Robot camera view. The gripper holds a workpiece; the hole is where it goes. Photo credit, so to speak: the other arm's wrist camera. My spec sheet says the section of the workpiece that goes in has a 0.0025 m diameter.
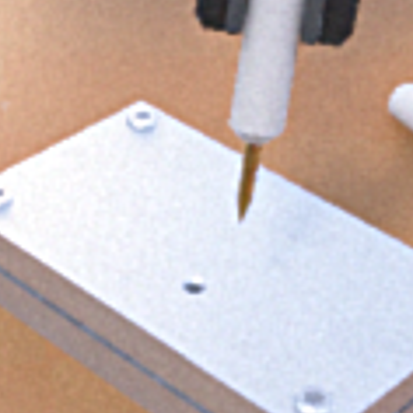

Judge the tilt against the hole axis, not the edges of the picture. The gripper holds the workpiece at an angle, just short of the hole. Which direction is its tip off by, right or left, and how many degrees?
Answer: Left, 2 degrees

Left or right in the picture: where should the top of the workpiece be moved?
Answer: Left

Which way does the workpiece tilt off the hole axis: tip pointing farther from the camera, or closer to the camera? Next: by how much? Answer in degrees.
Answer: 15 degrees closer

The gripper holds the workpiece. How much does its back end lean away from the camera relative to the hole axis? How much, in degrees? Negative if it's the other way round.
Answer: 15

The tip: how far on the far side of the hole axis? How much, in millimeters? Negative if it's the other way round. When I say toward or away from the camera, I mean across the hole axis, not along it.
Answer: -7

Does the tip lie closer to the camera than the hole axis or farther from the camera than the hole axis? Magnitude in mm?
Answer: 7 mm closer

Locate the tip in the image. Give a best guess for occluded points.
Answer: x=240, y=223

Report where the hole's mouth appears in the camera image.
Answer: x=194, y=285

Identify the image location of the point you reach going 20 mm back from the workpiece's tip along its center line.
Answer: x=262, y=91

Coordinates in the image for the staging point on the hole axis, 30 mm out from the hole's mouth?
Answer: x=211, y=126

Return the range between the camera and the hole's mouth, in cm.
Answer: 21.3 cm

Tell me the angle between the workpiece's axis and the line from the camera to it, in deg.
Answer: 69

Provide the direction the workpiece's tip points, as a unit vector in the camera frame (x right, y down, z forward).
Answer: [-0.08, 0.87, 0.48]

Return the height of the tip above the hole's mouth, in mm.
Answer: 18

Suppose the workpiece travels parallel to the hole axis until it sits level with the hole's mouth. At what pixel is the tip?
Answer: x=227, y=319

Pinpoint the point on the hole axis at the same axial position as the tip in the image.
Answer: x=204, y=191
